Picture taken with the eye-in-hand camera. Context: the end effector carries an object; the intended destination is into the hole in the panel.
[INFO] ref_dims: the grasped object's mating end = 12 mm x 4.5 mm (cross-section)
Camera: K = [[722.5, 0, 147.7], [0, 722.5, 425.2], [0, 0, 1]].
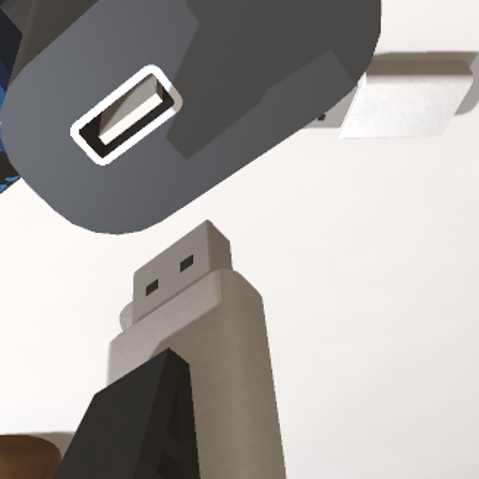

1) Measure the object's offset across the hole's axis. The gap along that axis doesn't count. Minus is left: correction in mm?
-7.2 mm
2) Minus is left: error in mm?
7.2 mm
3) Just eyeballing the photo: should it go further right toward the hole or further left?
It should go further left.
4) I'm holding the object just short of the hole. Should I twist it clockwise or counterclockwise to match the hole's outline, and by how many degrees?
Clockwise, 3.7 degrees.
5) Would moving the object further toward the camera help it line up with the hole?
Yes
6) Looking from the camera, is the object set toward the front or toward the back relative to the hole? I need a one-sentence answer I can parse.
It is set toward the back.
